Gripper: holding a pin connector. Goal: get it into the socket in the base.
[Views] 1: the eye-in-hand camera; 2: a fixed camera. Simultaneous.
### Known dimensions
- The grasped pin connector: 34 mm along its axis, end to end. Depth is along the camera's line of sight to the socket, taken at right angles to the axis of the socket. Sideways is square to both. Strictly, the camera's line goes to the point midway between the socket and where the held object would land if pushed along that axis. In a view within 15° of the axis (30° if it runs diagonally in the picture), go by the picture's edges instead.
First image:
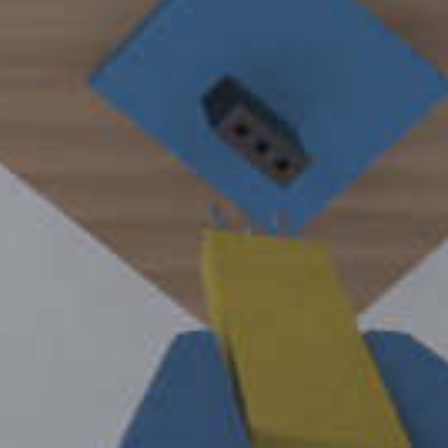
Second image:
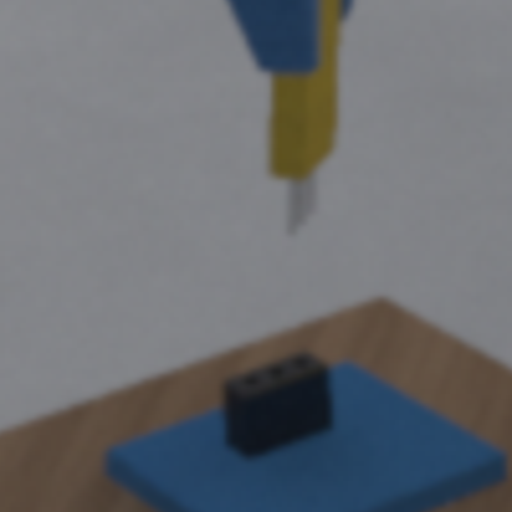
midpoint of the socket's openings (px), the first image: (262, 149)
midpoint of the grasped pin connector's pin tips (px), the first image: (246, 213)
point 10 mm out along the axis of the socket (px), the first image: (283, 195)
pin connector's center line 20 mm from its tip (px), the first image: (286, 339)
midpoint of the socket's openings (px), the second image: (276, 371)
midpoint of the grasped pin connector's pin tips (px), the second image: (301, 223)
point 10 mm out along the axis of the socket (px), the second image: (273, 294)
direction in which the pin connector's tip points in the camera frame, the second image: [-0.05, 0.97, 0.25]
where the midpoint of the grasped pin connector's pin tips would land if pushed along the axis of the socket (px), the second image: (306, 351)
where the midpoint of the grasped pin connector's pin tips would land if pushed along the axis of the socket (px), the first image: (217, 132)
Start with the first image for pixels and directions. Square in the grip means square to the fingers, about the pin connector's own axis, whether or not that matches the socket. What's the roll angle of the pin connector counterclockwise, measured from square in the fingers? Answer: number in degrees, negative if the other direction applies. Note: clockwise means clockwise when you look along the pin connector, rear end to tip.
-4.9
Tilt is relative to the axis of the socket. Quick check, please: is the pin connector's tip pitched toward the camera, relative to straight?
No
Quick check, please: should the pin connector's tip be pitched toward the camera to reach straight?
Yes
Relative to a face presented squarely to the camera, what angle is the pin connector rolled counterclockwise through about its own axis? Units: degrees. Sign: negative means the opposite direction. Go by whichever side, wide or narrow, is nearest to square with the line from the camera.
-22.6
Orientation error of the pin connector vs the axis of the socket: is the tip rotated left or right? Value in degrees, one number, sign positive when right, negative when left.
1.5
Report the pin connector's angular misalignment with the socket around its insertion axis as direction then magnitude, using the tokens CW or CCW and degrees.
CCW 36.2
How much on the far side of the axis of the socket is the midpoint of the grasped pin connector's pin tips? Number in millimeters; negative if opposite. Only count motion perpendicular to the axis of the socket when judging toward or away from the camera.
-4.2
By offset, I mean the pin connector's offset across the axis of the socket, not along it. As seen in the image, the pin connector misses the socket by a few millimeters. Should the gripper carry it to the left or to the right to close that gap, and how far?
To the right, 4.5 mm
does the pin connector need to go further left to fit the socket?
no
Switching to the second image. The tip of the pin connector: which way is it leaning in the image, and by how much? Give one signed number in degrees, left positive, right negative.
3.6°
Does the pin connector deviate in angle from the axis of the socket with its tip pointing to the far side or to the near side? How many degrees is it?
1.9° to the near side
